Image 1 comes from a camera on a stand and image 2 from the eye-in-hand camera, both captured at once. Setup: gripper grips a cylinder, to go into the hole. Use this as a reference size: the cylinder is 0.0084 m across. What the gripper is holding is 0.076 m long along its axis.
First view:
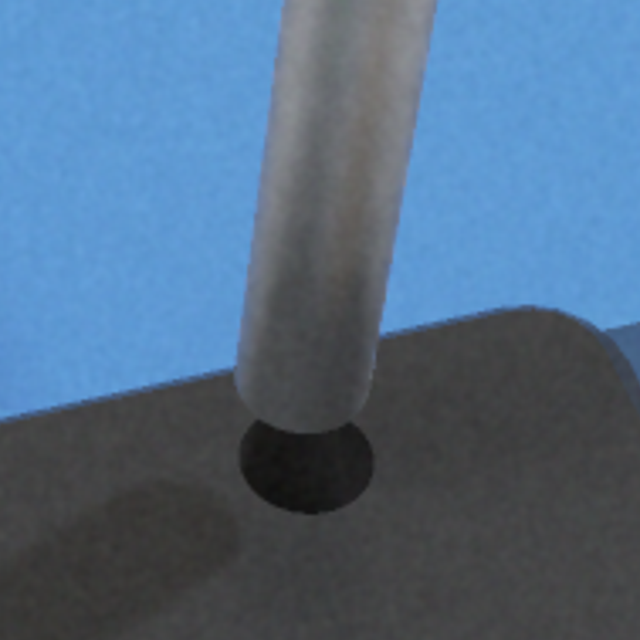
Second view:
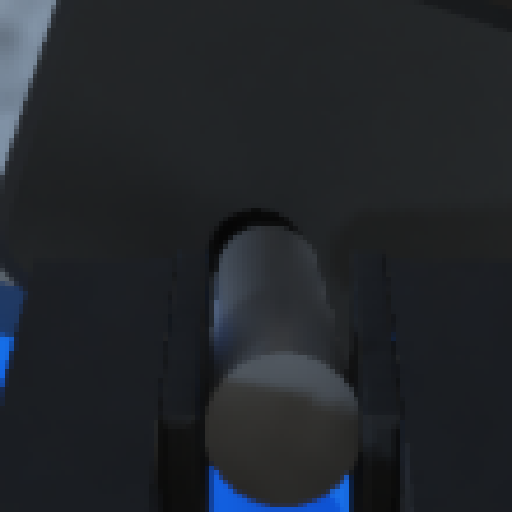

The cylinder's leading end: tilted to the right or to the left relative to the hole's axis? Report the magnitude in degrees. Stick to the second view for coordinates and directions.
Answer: Left, 1°
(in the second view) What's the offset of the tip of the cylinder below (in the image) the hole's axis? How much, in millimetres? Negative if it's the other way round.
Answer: -0.1
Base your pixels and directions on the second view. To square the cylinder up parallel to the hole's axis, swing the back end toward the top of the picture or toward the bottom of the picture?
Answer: Down
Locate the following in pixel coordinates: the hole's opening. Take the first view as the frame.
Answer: [306, 459]
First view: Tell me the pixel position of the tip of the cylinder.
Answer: [302, 376]
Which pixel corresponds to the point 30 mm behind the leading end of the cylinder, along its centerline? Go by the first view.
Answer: [348, 73]
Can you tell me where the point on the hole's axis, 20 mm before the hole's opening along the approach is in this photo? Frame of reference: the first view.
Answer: [324, 254]
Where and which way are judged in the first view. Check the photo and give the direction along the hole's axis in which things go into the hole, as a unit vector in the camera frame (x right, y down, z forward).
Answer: [0.04, 0.71, 0.71]
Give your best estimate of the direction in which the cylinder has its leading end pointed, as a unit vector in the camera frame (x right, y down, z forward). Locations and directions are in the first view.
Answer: [0.01, 0.66, 0.75]
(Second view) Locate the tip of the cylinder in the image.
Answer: [268, 274]
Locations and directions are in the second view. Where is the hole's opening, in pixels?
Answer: [256, 257]
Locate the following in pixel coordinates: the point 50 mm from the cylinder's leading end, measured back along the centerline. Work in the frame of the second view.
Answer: [276, 360]
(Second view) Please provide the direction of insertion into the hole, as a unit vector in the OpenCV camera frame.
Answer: [0.00, -0.24, 0.97]
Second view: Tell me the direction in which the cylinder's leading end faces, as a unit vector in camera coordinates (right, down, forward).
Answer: [-0.02, -0.17, 0.99]
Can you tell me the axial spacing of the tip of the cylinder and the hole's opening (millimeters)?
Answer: 9.2 mm
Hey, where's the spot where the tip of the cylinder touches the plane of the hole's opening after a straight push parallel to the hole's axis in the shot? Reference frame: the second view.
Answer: [268, 255]
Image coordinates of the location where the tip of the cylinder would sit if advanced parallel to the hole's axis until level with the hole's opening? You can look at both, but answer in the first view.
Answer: [294, 467]
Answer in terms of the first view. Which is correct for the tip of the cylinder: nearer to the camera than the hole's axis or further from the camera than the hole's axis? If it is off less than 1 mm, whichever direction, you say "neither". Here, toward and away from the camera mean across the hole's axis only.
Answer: neither
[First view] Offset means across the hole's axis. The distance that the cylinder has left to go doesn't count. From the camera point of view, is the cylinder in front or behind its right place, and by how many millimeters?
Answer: In front, 0.8 mm
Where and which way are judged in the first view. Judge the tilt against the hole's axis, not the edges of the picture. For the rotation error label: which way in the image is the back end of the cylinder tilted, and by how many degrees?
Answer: Right, 2°
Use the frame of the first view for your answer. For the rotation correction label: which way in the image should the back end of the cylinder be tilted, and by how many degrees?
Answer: Left, 2°
